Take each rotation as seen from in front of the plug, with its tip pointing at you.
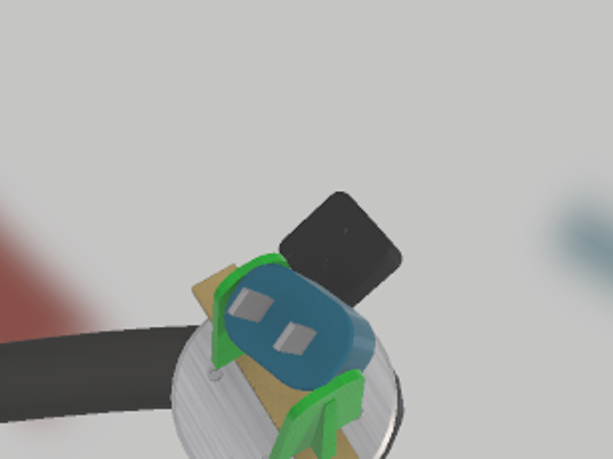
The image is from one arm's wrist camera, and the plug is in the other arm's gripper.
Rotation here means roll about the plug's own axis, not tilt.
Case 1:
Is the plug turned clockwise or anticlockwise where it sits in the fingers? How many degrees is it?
anticlockwise, 19°
